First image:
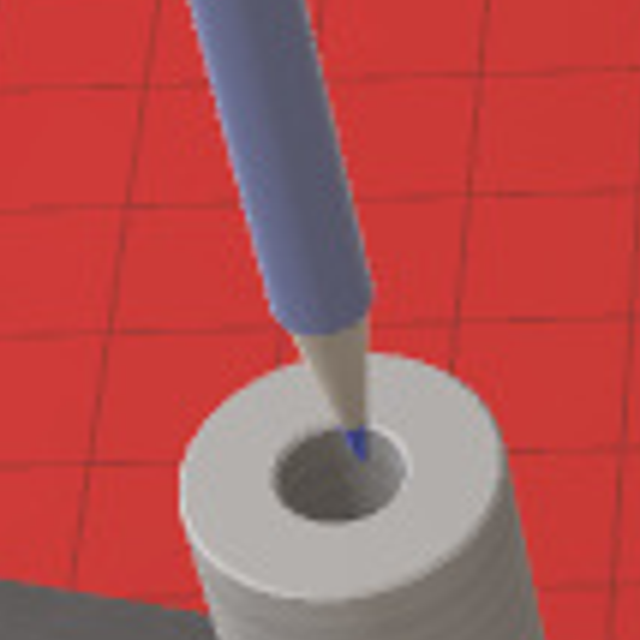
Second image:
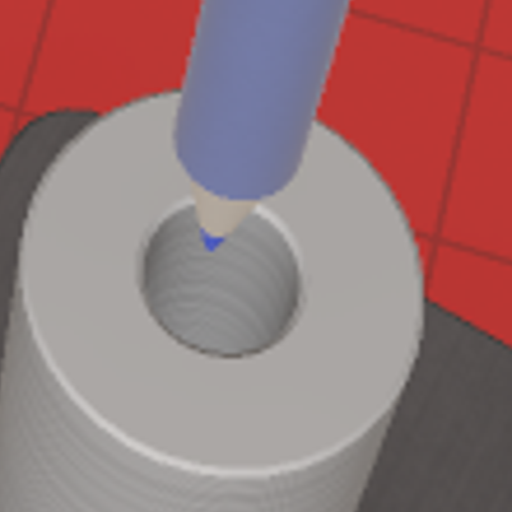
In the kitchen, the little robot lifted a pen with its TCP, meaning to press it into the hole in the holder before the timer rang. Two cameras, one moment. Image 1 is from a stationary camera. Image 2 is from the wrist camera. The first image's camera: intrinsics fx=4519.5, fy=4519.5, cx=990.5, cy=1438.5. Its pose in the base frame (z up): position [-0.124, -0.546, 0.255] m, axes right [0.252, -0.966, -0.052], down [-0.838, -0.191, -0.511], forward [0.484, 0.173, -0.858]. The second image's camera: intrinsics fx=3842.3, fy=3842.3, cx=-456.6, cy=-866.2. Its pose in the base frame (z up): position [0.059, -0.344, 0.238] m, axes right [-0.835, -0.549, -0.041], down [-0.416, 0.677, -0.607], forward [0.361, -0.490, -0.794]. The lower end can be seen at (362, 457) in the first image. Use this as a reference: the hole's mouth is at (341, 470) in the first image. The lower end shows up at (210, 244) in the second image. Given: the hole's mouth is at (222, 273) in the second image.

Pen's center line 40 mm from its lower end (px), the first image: (253, 24)
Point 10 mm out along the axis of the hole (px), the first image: (316, 371)
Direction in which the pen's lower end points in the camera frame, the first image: [0.06, 0.51, 0.86]
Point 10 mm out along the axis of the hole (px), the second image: (239, 208)
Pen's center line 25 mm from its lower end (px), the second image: (256, 71)
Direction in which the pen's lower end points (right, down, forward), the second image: [0.04, 0.60, 0.80]
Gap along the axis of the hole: 0.2 mm
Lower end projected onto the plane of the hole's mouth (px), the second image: (210, 245)
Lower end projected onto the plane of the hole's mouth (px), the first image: (362, 459)
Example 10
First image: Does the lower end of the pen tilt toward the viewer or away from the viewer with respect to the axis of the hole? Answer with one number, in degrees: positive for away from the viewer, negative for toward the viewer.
0
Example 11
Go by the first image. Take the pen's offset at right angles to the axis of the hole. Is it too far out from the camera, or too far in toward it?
Too far out from the camera, 0.7 mm.
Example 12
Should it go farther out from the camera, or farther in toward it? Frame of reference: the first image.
Farther in toward the camera, 0.7 mm.
